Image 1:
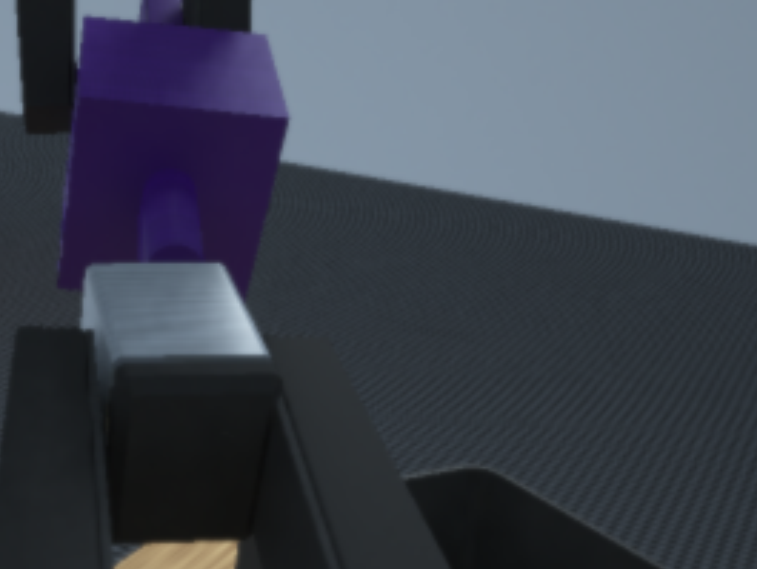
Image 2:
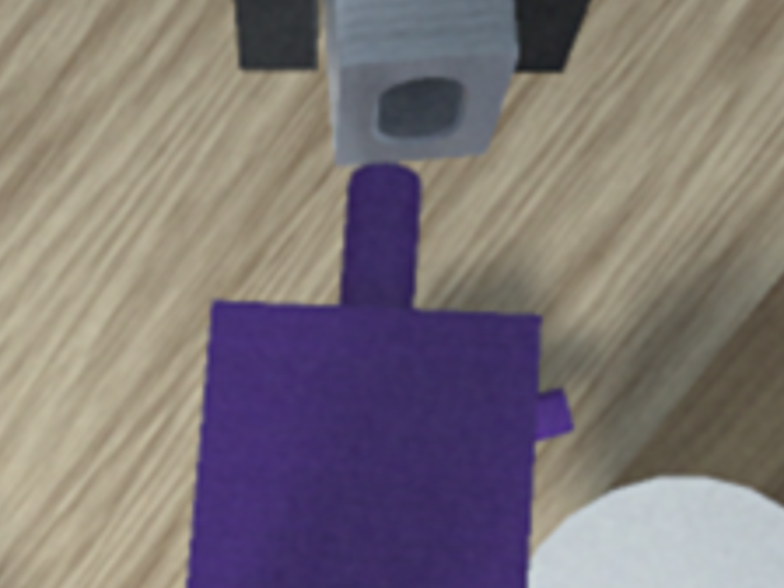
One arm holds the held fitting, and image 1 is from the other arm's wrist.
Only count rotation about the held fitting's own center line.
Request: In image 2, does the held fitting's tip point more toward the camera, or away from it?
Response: away

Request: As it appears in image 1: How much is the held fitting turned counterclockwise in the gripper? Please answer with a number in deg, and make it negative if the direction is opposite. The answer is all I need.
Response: -6

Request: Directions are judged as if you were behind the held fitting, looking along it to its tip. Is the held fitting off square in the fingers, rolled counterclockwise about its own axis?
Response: yes
